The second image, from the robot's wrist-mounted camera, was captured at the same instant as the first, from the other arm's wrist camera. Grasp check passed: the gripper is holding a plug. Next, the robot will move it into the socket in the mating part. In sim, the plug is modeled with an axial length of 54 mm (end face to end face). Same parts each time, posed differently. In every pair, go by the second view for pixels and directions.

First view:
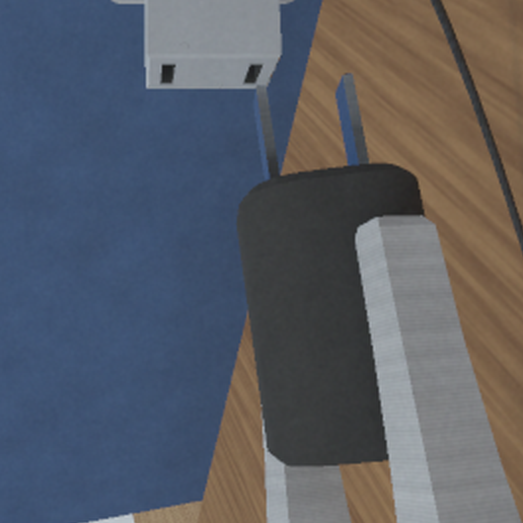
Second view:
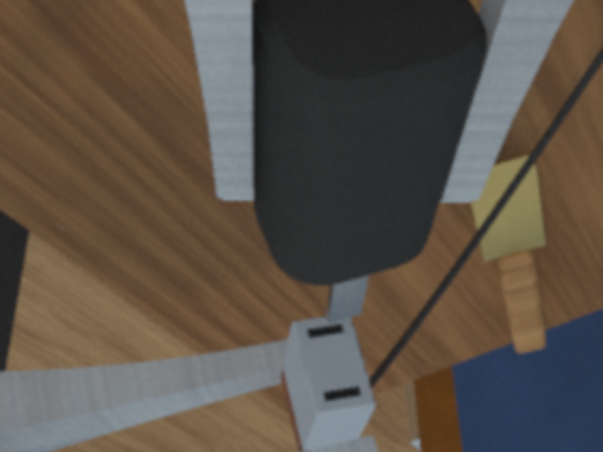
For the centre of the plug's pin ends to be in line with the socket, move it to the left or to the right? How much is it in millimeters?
5 mm right
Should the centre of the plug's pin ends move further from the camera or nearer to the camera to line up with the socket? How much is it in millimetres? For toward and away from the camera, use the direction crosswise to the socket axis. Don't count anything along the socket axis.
14 mm nearer
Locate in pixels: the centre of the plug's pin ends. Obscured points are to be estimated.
(330, 289)
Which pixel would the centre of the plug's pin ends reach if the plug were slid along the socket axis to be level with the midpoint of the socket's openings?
(329, 291)

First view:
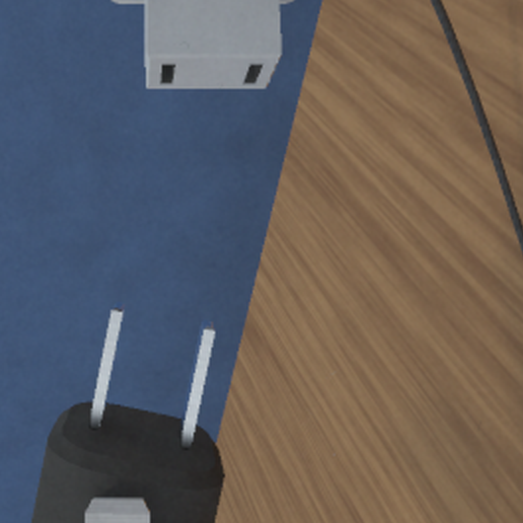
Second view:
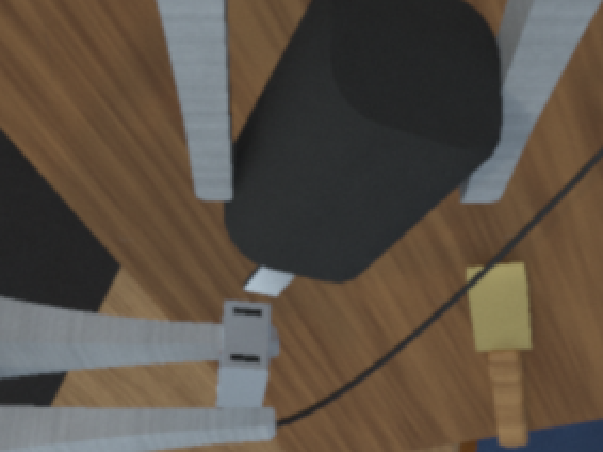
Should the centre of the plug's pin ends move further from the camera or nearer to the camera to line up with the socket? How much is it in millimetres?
7 mm further
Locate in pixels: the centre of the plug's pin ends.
(261, 257)
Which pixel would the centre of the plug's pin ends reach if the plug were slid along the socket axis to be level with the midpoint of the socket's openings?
(245, 361)

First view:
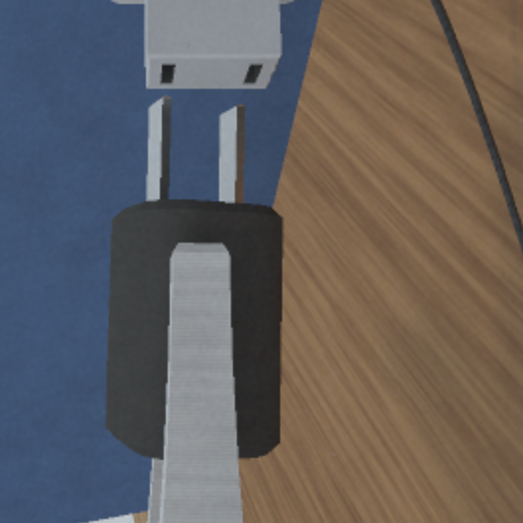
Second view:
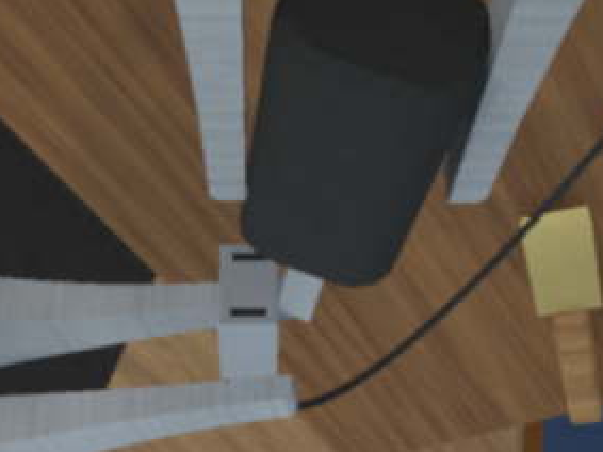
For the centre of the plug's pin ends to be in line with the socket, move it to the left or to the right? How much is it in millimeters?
10 mm left
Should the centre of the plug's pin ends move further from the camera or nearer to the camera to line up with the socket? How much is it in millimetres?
1 mm further
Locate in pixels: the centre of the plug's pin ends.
(303, 287)
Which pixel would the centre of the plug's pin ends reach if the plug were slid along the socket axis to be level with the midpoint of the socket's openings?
(303, 289)

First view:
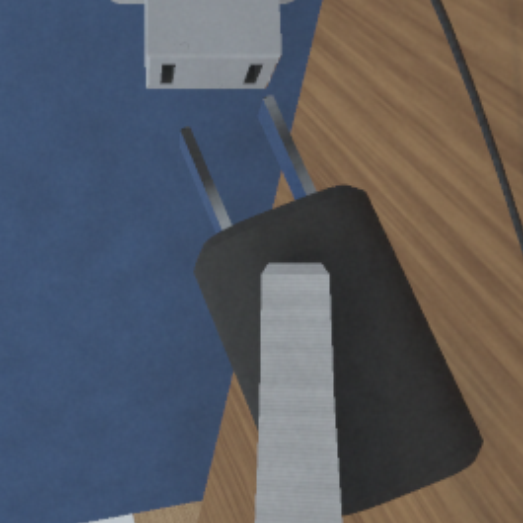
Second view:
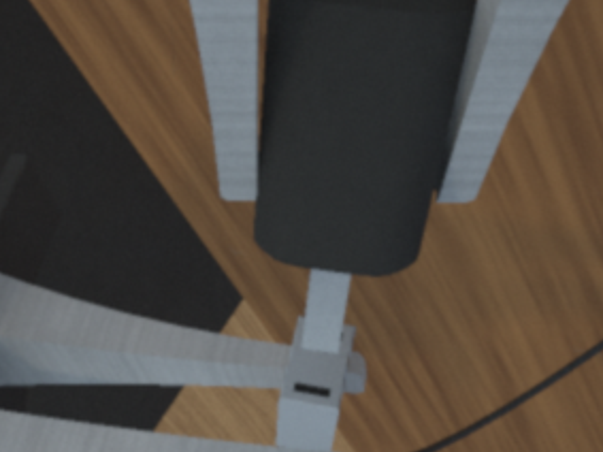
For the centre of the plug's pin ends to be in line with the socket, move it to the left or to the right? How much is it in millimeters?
0 mm
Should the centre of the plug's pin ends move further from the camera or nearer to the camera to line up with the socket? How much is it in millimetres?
2 mm nearer
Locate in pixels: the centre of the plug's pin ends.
(323, 330)
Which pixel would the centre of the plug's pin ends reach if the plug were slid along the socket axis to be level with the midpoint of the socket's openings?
(320, 353)
